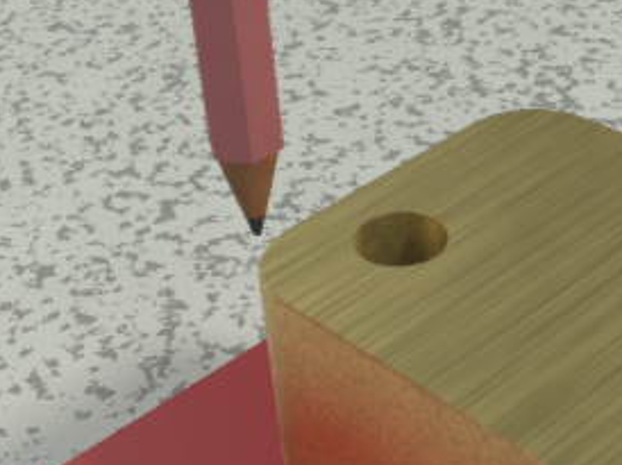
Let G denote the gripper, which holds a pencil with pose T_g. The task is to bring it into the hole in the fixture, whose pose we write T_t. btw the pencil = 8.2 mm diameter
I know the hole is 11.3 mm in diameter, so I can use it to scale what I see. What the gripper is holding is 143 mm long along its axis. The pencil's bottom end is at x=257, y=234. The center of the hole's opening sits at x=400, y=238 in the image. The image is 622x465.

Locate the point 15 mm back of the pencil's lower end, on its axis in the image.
x=241, y=109

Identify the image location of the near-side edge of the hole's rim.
x=405, y=266

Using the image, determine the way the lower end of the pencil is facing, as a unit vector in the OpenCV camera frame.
[0.10, 0.85, 0.51]

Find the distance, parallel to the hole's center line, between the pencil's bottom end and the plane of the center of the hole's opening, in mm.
10.3 mm

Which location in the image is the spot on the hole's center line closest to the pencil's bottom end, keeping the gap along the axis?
x=395, y=163

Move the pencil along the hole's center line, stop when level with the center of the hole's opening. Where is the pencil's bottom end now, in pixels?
x=268, y=311

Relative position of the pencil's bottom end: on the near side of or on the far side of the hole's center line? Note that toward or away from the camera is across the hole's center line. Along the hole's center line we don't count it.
Near side

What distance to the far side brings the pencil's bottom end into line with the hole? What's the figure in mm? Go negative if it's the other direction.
11.4

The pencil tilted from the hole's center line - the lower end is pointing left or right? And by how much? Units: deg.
0°
